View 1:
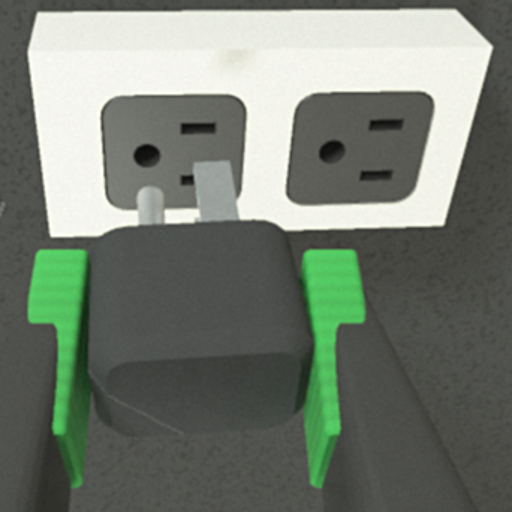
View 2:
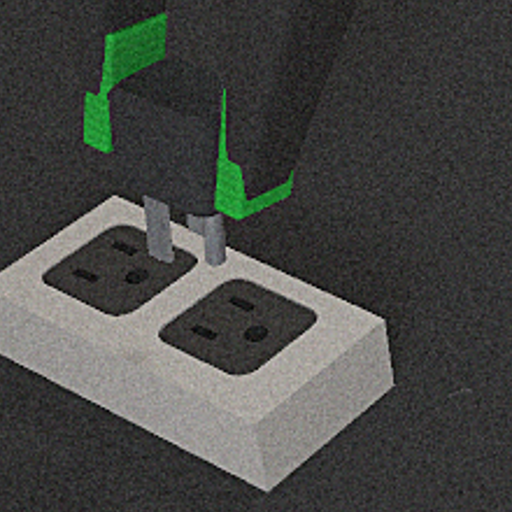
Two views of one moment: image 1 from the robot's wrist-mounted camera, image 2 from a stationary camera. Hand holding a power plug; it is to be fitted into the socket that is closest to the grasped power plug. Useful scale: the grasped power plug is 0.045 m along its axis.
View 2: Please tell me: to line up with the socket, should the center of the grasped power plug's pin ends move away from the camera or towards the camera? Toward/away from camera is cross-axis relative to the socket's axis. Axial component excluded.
away
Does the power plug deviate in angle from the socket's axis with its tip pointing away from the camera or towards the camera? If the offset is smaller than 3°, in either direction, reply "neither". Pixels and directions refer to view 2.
towards
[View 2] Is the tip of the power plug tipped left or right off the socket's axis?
left
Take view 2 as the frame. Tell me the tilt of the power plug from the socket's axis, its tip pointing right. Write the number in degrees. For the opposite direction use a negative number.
-5.0
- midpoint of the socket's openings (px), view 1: [174, 155]
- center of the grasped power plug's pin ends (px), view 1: [182, 193]
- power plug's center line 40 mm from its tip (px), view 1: [201, 369]
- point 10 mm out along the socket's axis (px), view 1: [176, 179]
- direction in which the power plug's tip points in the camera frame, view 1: [-0.08, -0.70, 0.71]
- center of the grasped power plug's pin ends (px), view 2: [197, 253]
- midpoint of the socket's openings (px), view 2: [238, 325]
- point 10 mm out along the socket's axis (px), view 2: [232, 293]
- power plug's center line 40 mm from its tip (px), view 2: [184, 105]
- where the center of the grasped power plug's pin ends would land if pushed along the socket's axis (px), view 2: [215, 343]
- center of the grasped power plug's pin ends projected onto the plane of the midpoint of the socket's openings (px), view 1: [174, 122]
